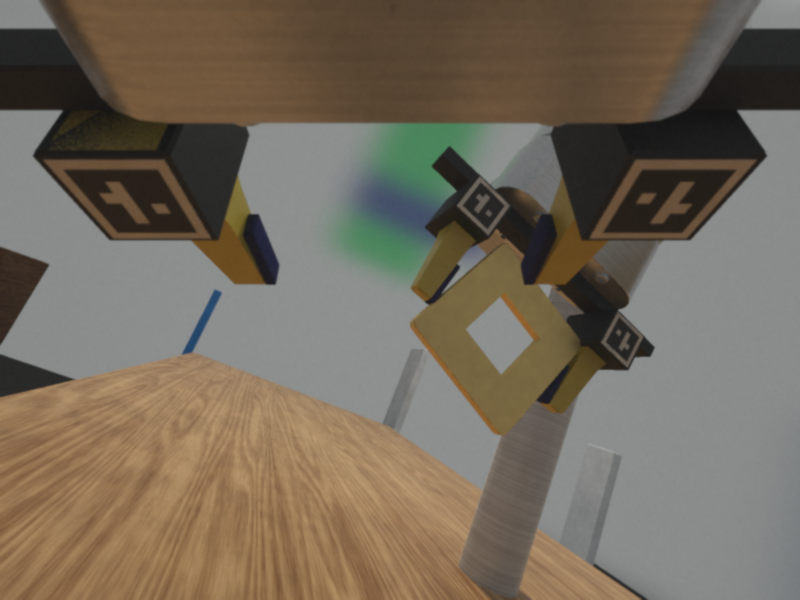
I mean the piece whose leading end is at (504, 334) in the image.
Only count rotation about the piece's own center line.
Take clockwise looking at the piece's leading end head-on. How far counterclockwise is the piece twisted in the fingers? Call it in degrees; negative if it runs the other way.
-13
